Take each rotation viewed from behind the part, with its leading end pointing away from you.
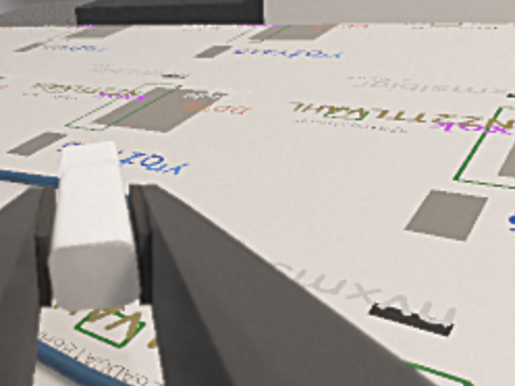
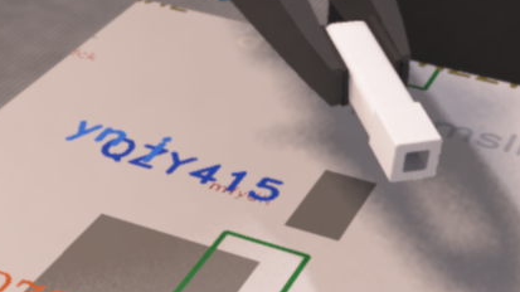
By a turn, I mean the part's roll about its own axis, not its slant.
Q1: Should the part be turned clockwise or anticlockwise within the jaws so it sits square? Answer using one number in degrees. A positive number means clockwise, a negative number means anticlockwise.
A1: 6
